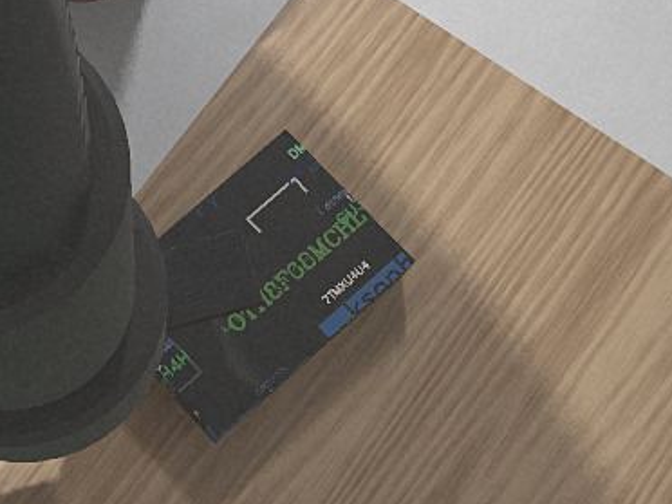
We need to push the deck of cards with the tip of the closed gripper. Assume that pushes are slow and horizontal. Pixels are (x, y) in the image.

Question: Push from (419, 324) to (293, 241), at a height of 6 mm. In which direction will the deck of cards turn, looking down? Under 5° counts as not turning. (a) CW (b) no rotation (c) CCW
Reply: c
